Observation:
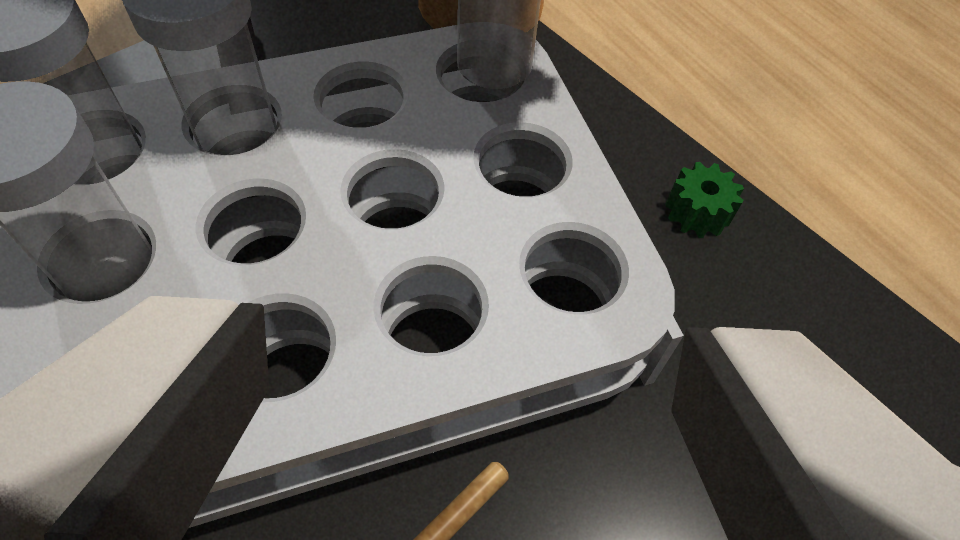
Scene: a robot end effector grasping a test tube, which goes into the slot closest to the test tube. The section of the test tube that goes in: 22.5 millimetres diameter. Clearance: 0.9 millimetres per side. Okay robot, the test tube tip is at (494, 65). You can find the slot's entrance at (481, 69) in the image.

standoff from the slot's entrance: 1.4 mm
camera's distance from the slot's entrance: 21.5 cm
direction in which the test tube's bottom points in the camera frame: [-0.04, 0.54, 0.84]
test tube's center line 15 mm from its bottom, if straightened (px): (497, 23)
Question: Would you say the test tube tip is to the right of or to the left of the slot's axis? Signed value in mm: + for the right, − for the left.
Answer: 3.9
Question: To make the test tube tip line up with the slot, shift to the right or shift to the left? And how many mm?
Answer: 3.9 mm left
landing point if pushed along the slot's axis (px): (494, 69)
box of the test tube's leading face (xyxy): [460, 43, 528, 88]
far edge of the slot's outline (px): (482, 43)
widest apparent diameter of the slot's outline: 80 px
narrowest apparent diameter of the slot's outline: 55 px
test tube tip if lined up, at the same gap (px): (481, 66)
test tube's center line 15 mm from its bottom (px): (497, 23)
